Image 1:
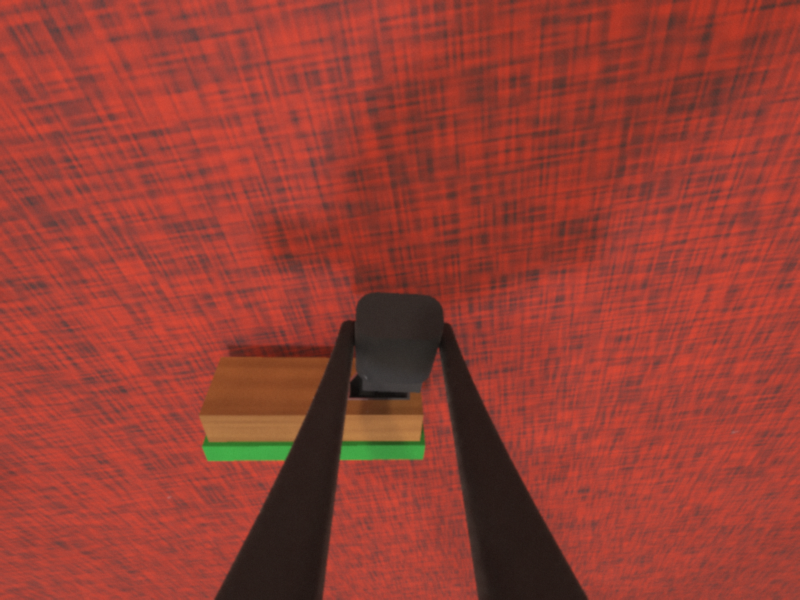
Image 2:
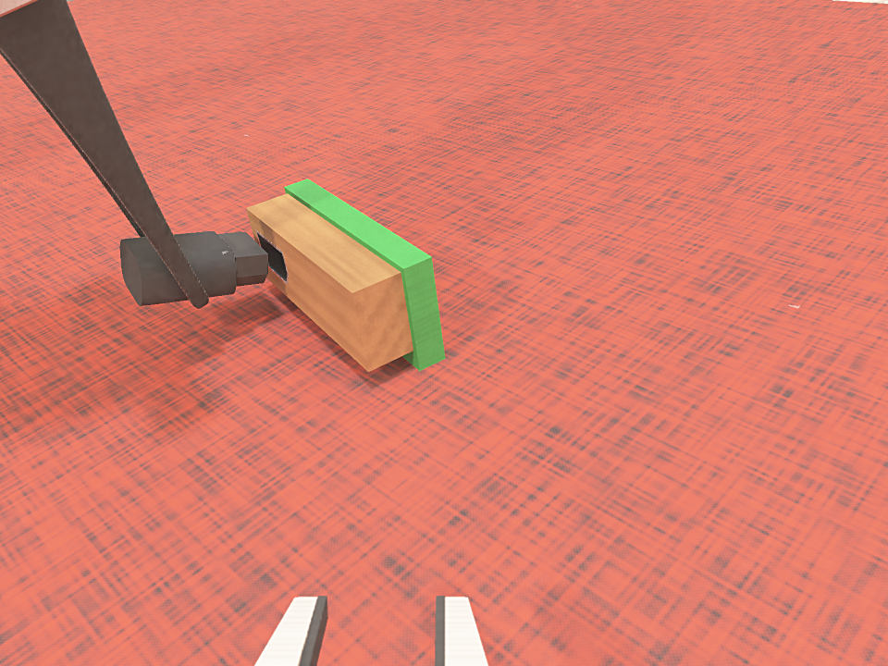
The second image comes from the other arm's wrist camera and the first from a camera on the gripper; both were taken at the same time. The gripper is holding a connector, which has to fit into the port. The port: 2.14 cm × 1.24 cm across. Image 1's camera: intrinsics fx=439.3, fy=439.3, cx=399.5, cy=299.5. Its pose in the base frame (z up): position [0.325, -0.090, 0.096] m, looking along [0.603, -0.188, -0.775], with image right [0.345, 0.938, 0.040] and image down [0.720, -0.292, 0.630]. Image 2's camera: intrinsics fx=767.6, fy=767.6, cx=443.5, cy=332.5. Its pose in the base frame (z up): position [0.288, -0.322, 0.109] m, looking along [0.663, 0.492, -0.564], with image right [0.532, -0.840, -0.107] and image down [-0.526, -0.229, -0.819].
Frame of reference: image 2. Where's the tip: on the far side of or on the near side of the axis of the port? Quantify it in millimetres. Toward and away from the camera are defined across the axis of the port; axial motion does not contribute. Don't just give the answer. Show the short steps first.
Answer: Image 2: tip at (256, 258), port at (273, 258)
Image 1: tip at (391, 376), port at (378, 384)
Let g be the gap along the axis, d the offset away from image 2's camera, and s the offset downward in image 2
s ≈ -2.1 mm
In image 2 it looks 5.2 mm out along the axis: 0.96 g + 0.26 d = 5.2
In image 1 it looks 4.7 mm across the axis (right is positive): 0.87 d - 0.49 s = 4.7
Solving: g = 4.3 mm, d = 4.2 mm
Answer: far side, 4.2 mm
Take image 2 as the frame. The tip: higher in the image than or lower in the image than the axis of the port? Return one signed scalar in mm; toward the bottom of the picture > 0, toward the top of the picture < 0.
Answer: -2.1
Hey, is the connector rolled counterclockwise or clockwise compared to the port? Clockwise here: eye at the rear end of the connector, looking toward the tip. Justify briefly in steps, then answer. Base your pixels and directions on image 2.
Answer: Across its tip, its midline runs from (256, 274) to (257, 242)
Matched to the port, that would run from (256, 274) to (256, 242)
So it's rolled about 2° clockwise
Answer: clockwise
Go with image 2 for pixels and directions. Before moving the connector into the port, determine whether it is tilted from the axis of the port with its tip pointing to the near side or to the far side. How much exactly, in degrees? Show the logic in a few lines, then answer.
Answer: If it were straight, the connector would be seen about 76° from end-on
It's seen about 70° from end-on
Its rear end leans 76 - 70 = 6° to the near side, so its tip points to the far side
Answer: far side, 6°
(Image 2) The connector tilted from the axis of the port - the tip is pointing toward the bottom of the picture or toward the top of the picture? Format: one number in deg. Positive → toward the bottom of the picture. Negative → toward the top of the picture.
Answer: 14
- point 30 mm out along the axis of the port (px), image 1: (380, 325)
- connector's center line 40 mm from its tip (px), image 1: (399, 317)
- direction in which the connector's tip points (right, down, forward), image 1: [-0.08, 0.58, 0.81]
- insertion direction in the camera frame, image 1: [-0.05, 0.78, 0.63]
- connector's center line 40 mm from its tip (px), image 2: (135, 271)
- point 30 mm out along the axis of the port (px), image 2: (189, 291)
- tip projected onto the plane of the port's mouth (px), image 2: (268, 254)
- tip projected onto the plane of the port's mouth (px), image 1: (391, 384)
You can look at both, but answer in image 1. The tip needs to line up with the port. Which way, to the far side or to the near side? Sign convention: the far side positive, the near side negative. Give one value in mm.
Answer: -0.3
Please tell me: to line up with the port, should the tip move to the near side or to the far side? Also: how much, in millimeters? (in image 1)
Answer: near side, 0.3 mm
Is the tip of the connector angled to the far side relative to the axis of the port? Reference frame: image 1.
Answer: yes
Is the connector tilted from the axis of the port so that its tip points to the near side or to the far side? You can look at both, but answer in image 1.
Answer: far side
